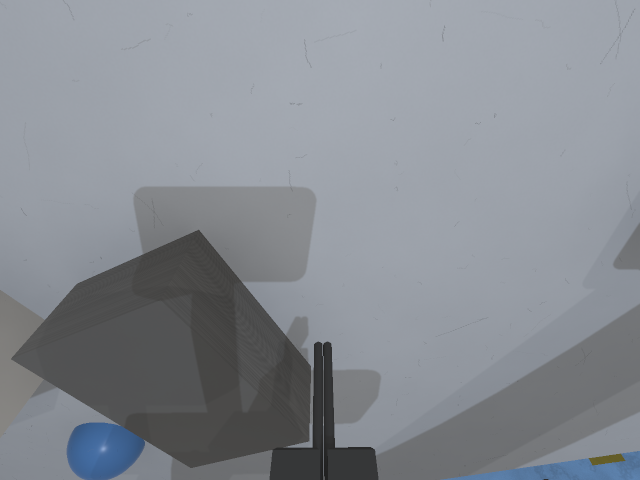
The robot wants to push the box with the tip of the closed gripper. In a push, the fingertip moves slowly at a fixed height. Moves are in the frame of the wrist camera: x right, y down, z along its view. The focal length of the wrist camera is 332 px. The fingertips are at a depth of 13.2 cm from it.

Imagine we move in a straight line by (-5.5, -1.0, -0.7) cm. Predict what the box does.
It slides, and turns counterclockwise by about 15° (seen from above).

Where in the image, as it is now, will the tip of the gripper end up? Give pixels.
(178, 332)

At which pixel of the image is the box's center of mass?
(194, 363)

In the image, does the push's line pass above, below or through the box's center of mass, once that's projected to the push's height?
Above it

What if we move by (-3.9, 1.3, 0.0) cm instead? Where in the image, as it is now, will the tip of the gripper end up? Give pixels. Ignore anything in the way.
(225, 384)

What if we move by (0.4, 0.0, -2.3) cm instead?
(336, 375)

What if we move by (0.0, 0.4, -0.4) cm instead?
(324, 366)

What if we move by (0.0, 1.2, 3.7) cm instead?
(322, 351)

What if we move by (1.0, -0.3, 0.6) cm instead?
(347, 340)

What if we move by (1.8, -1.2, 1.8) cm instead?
(362, 312)

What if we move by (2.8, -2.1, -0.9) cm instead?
(396, 304)
